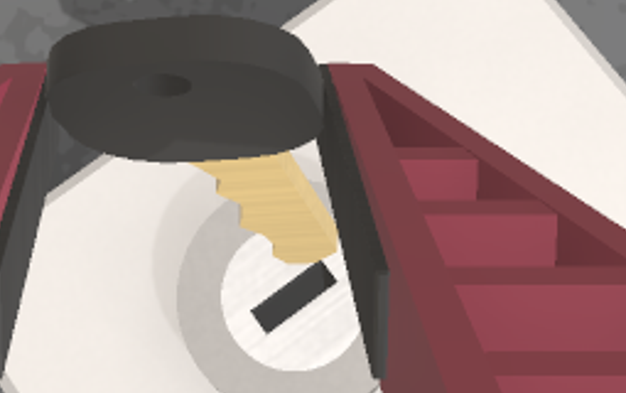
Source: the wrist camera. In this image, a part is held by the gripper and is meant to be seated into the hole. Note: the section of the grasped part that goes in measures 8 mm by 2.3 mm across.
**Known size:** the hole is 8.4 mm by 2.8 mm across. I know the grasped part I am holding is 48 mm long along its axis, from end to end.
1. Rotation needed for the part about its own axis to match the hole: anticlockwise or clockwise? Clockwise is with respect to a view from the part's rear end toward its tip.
Anticlockwise

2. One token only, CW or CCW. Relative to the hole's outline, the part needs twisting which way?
CCW

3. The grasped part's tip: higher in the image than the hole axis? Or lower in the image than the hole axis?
Higher

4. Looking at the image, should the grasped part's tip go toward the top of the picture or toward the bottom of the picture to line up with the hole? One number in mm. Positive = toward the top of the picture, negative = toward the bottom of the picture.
-3

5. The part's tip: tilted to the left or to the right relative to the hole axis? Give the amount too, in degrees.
Right, 10 degrees

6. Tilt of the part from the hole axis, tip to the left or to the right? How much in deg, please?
Right, 10 degrees

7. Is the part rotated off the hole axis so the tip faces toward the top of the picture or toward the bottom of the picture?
Down

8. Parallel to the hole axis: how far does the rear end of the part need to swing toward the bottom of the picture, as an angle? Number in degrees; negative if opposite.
8

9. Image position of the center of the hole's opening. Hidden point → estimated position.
x=293, y=296

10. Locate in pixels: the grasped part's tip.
x=301, y=251

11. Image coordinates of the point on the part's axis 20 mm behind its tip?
x=249, y=180

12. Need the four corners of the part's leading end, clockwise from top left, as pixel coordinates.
x=288, y=240, x=314, y=238, x=314, y=263, x=288, y=264

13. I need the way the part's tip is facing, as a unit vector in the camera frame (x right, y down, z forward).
[0.26, 0.45, 0.85]

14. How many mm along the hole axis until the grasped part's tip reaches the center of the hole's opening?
Can't tell exactly from nearly end-on: roughly 0 to 15 mm. A look from the side would settle it.

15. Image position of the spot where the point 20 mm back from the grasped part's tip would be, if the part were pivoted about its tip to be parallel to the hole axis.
x=293, y=214

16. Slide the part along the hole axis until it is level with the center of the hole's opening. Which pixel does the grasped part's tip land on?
x=303, y=262
